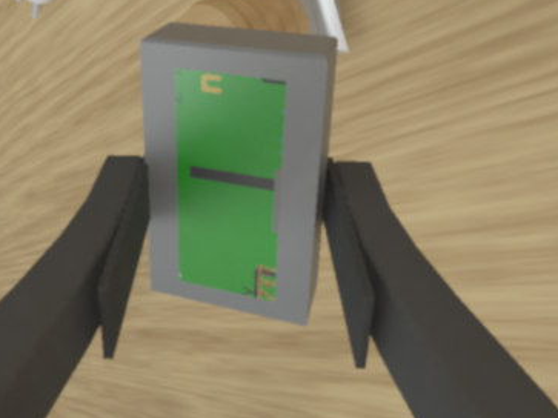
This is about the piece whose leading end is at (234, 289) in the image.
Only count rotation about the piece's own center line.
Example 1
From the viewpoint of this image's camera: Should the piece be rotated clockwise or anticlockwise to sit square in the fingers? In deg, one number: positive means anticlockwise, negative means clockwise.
+16
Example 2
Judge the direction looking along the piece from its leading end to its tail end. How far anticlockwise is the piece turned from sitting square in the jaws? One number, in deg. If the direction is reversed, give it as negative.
+16
